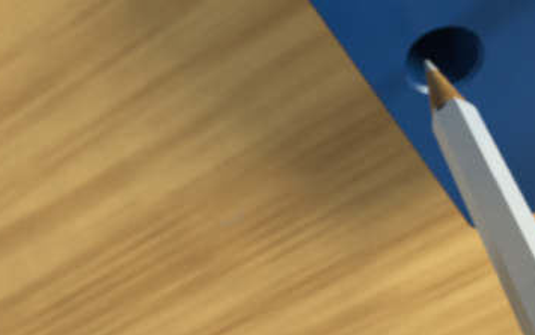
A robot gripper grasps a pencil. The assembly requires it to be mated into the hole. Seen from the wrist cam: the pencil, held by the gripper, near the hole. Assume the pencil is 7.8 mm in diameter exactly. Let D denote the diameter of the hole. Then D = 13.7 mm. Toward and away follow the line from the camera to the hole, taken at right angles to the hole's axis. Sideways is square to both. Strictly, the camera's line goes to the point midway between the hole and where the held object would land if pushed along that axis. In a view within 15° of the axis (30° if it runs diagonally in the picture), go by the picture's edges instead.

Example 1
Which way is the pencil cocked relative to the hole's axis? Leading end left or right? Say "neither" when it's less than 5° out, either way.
neither
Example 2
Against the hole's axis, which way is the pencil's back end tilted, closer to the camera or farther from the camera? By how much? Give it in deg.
closer, 2°
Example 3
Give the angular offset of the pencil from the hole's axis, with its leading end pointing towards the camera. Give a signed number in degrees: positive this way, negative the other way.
-2
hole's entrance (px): [443, 60]
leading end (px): [426, 61]
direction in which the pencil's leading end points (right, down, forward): [-0.05, -0.55, 0.83]
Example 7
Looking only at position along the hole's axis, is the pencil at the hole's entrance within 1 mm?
yes
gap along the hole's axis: 0.2 mm
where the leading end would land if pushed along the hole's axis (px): [425, 61]
